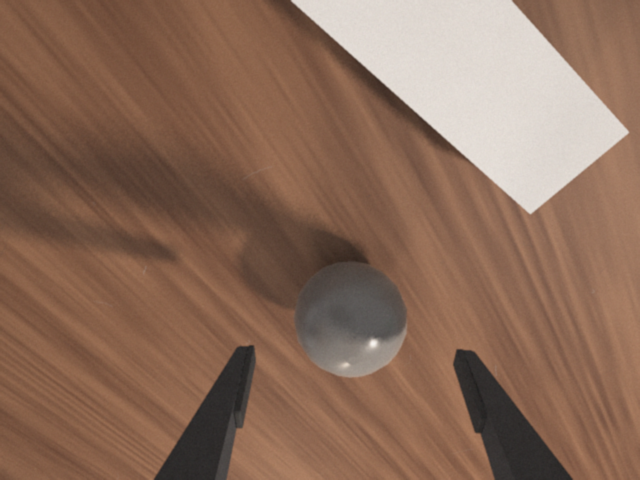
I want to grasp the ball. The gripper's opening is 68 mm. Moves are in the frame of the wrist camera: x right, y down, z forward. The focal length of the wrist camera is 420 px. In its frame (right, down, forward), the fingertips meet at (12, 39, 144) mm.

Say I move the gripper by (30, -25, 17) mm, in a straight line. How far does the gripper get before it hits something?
About 21 mm

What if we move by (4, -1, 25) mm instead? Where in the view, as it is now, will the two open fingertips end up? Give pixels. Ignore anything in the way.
(275, 333) and (445, 336)

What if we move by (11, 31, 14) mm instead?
(289, 425) and (470, 429)

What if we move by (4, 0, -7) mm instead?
(263, 358) and (472, 362)
